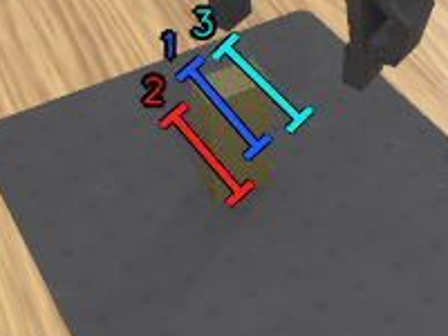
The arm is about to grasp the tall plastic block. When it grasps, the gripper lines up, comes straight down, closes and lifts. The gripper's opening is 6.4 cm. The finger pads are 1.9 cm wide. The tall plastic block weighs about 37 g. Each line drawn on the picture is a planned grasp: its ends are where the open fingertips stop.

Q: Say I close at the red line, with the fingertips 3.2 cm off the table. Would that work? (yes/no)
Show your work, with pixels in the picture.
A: Open fingertips: (173, 115) and (240, 193)
Way in: clear.
The fingers overlap it by 3.7 cm from their tips.
Width at the pads: 1.8 cm
Once gripped, the pads press on it head-on.
Weight: about 37 g
Center of mass: (232, 134), 1.4 cm horizontally from the middle of where it's gripped
The pads can hold that.
Answer: yes
